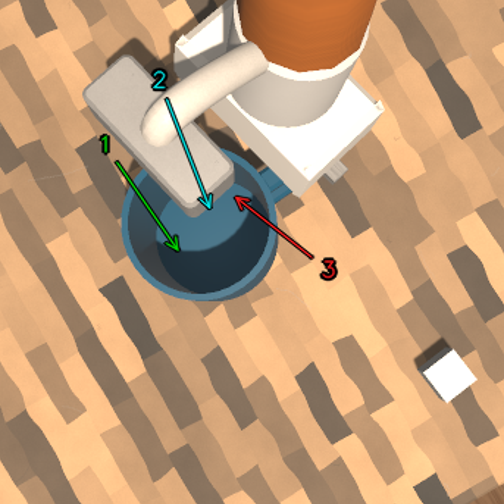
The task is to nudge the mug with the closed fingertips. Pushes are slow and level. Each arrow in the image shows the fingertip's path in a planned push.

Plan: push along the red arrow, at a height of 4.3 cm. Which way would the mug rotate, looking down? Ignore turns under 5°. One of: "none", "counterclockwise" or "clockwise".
counterclockwise
